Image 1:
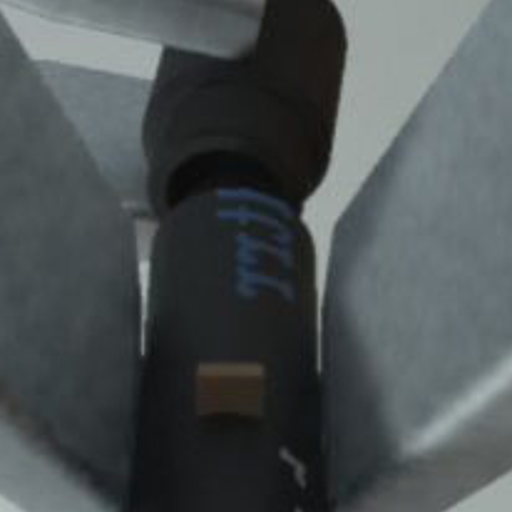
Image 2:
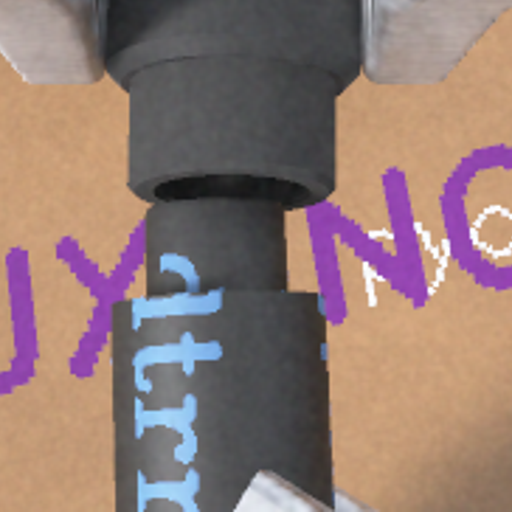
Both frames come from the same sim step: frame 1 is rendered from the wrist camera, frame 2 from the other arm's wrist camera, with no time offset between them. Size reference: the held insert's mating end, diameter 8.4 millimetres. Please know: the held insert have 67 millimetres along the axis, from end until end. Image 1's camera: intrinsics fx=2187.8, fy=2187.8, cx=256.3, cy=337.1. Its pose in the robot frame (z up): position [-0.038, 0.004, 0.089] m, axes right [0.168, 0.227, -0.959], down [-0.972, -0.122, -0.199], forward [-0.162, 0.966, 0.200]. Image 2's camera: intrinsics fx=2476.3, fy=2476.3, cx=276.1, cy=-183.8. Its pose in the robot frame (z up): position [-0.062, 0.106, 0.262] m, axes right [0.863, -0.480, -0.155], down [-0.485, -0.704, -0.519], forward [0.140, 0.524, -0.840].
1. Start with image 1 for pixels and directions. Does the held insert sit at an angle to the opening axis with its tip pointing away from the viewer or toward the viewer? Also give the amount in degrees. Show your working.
Tip at [233, 216]
30 mm back along its center line: [228, 471]
If it were straight, that would be at [180, 480]
The difference has a component of 15.7 px toward the viewer
At about 10.85 px/mm, that's 15.7 / 10.85 = 1.4 mm
Its tail end leans asin(1.4 / 30) = 3° that way, so its tip points away from the viewer
Answer: Away, 3°

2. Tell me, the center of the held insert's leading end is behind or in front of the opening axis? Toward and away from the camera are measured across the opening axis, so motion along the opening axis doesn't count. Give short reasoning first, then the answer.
Image 1: tip at [233, 216], opening at [224, 198]
Image 2: tip at [214, 206], opening at [231, 192]
Let g be the gap along the axis, d the offset away from image 1's camera, and s the offset to the right in image 1
s ≈ 1.0 mm
In image 1 it looks 1.2 mm out along the axis: 0.59 g + 0.8 d = 1.2
In image 2 it looks 0.8 mm out along the axis: 0.97 g + 0.01 d + 0.22 s = 0.8
Solving: g = 0.6 mm, d = 1.1 mm
Answer: Behind
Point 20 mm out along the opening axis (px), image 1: [189, 363]
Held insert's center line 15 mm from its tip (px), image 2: [223, 467]
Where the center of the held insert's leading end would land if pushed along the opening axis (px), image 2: [214, 196]
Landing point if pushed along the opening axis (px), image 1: [234, 211]

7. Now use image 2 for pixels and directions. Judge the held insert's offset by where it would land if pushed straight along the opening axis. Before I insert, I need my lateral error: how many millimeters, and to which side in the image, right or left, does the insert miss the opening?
1.0 mm, left

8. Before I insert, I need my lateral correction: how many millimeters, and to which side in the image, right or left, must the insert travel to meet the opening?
1.0 mm, right
